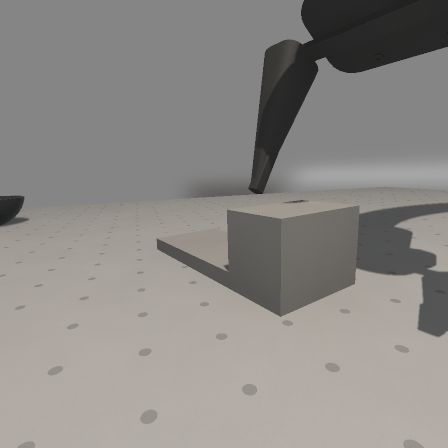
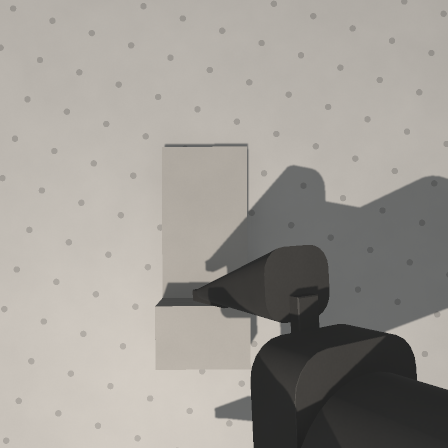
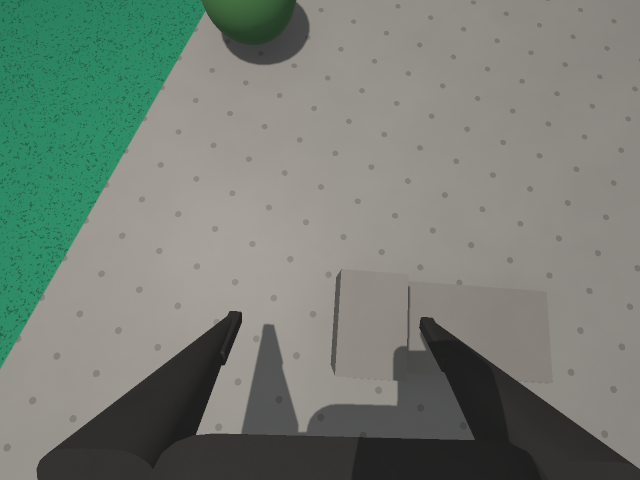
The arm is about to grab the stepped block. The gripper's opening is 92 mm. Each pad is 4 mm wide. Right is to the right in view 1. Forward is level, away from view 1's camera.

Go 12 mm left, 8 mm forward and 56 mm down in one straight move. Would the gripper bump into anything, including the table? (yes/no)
yes
